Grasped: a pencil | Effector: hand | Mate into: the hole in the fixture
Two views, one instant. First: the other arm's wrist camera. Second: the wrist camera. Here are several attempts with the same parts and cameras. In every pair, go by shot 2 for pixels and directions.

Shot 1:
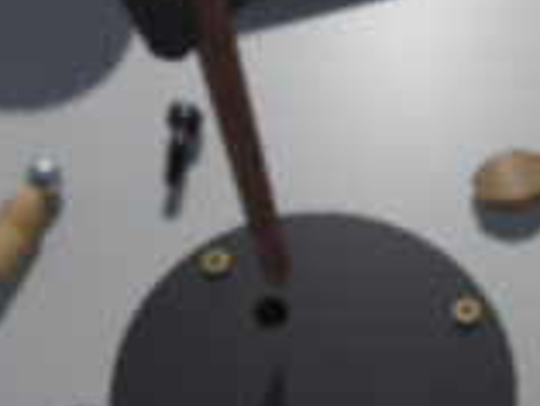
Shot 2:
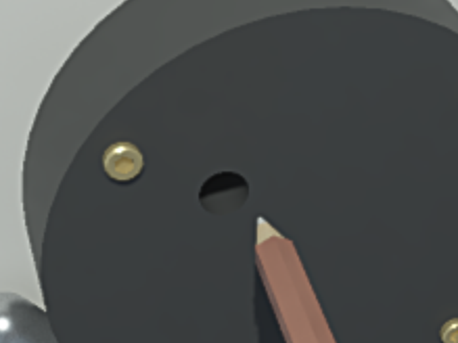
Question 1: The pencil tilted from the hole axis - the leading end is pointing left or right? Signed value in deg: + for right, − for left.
2
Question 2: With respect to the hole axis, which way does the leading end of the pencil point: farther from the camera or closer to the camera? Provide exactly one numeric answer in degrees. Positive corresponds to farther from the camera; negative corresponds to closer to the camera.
3
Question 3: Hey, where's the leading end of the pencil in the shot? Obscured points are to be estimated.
(260, 219)

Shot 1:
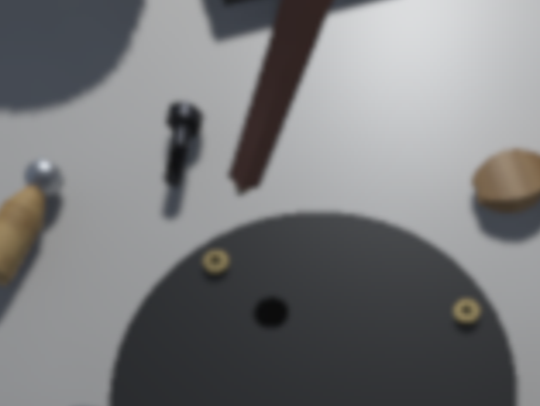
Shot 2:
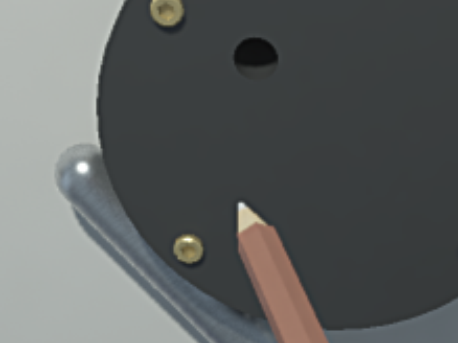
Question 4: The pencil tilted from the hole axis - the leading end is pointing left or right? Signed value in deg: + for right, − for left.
-20
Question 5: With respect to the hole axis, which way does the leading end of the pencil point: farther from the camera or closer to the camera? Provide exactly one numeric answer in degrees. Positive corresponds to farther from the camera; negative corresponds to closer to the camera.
-3
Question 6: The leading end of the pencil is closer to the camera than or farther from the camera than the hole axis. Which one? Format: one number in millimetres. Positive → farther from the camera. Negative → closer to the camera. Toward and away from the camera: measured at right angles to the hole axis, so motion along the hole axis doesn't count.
3.0
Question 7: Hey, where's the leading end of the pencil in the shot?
(240, 204)
